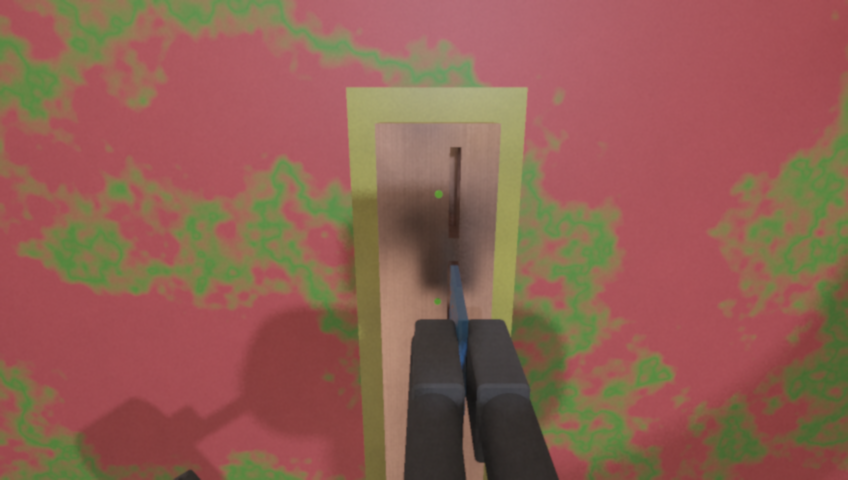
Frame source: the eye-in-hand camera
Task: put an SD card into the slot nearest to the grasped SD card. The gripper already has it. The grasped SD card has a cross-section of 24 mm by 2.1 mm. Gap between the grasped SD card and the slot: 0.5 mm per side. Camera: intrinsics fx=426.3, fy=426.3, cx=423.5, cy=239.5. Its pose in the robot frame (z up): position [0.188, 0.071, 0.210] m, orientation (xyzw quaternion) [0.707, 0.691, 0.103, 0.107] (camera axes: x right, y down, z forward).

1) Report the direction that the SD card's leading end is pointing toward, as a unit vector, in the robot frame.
[0.00, 0.01, -1.00]

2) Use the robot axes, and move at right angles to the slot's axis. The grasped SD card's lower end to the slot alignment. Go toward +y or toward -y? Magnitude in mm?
0 mm

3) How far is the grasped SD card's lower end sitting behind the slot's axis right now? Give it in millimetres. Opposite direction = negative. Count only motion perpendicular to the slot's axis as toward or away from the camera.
0

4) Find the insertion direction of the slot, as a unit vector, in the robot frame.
[0.00, 0.00, -1.00]

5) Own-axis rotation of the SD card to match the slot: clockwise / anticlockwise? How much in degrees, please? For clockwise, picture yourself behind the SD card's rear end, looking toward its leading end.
0 degrees

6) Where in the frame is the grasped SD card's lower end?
(453, 304)

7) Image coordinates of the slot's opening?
(452, 301)

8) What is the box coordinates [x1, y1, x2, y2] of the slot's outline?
[446, 260, 458, 339]

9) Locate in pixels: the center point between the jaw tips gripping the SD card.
(459, 351)

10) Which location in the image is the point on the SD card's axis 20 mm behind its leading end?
(458, 340)

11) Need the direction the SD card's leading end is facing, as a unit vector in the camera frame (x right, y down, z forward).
[0.01, -0.29, 0.96]

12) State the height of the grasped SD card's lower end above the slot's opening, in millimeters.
2 mm

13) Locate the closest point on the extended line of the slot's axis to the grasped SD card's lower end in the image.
(452, 304)
